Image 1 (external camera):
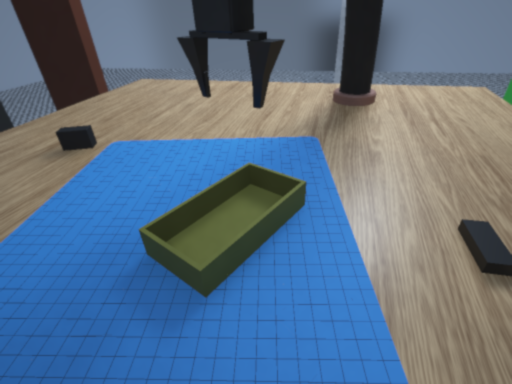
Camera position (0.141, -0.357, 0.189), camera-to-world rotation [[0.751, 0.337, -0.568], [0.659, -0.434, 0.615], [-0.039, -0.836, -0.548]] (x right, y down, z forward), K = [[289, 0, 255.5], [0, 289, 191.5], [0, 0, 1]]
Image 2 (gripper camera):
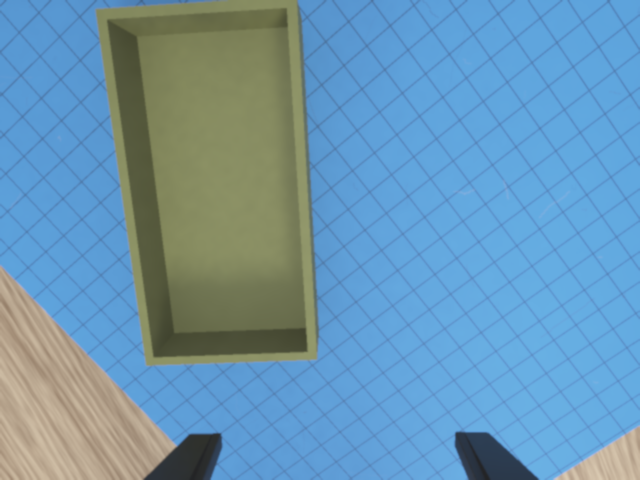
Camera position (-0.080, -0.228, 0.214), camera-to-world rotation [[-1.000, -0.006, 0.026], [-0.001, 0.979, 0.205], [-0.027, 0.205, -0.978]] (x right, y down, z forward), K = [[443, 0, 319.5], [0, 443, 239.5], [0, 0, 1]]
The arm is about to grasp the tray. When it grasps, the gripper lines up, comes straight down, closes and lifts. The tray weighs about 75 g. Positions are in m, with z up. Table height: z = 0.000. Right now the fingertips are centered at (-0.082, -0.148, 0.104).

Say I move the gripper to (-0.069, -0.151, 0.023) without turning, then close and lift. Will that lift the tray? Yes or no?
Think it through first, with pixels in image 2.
Open fingertips: (236, 319) and (378, 318)
Their height above the table: 0.023 m
Way in: clear.
The fingers overlap it by 0.007 m from their tips.
Width at the pads: 0.003 m
Once gripped, the pads press on it head-on.
Weight: about 75 g
Center of mass: (225, 192), 0.069 m horizontally from the middle of where it's gripped
The pads can hold that.
Answer: Yes
